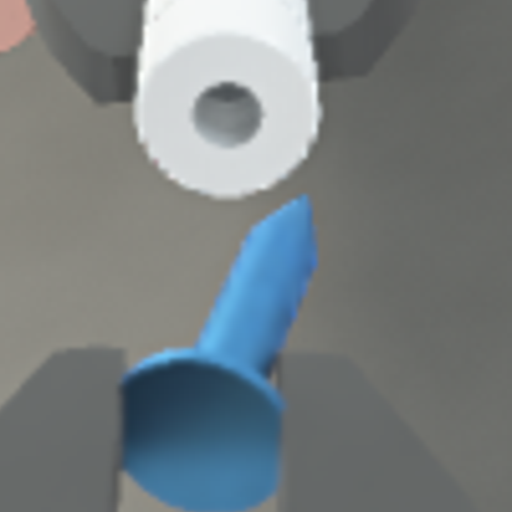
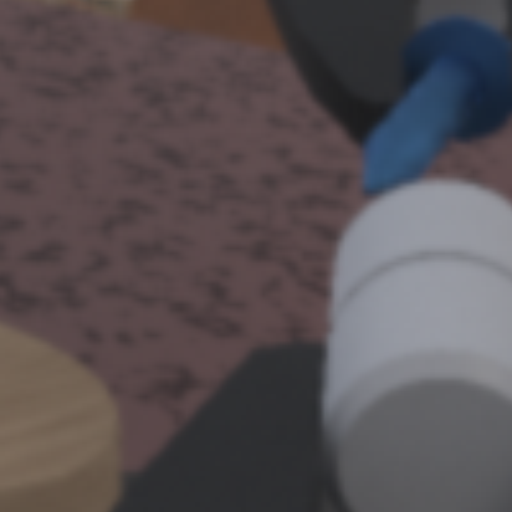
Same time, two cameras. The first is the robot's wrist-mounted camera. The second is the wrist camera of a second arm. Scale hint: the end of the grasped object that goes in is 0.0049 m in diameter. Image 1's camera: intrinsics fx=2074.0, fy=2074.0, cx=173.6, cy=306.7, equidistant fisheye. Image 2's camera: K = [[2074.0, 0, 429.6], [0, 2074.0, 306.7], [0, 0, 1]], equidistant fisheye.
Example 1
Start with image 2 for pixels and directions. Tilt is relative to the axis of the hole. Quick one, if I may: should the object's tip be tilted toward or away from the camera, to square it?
Away
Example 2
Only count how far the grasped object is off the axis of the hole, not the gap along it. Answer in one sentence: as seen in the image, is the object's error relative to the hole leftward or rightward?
Its error is leftward.
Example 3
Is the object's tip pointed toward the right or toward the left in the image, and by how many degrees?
Toward the left, 15°
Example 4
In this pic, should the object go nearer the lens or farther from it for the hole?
Nearer
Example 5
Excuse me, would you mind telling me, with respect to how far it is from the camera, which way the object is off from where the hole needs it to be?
Too far from the camera
